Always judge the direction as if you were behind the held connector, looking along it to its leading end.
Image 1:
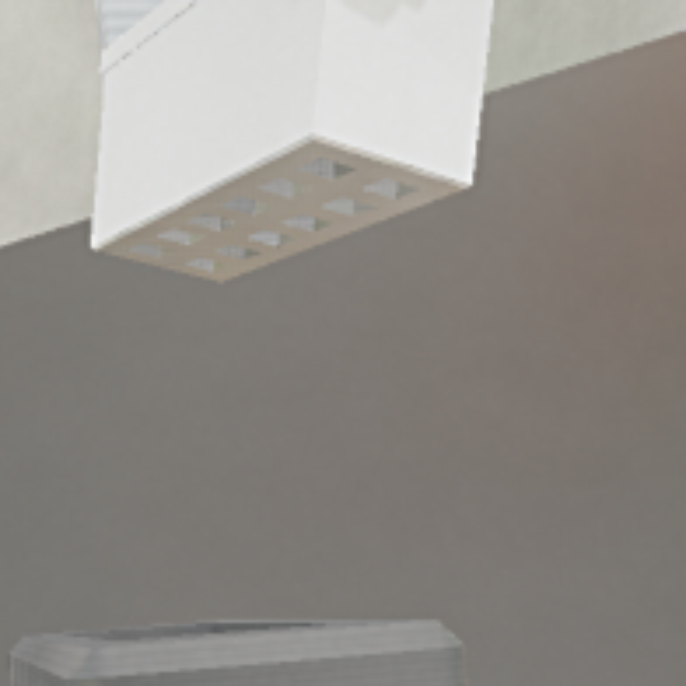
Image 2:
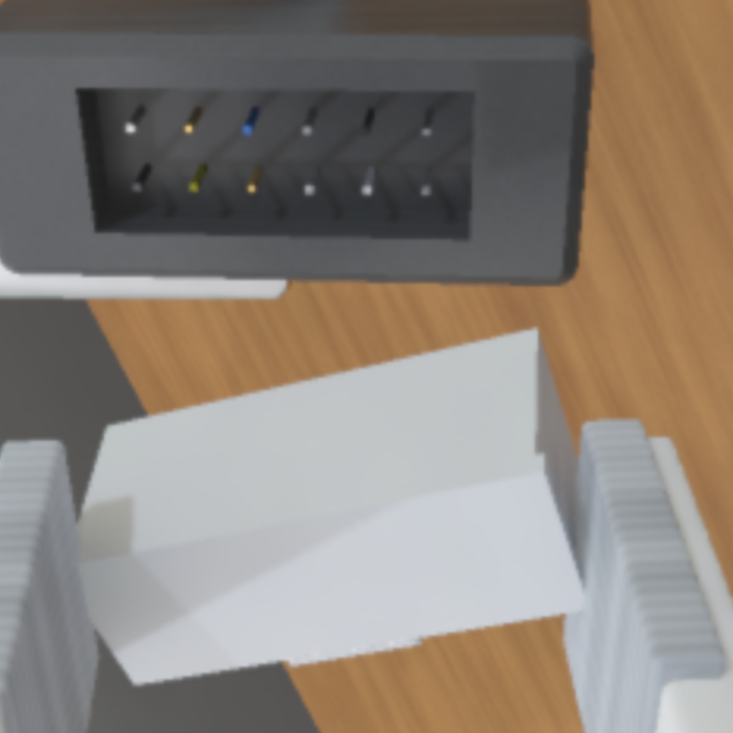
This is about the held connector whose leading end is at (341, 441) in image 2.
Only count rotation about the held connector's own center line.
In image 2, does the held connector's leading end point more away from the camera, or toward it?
Away
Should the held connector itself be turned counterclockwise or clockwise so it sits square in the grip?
Clockwise
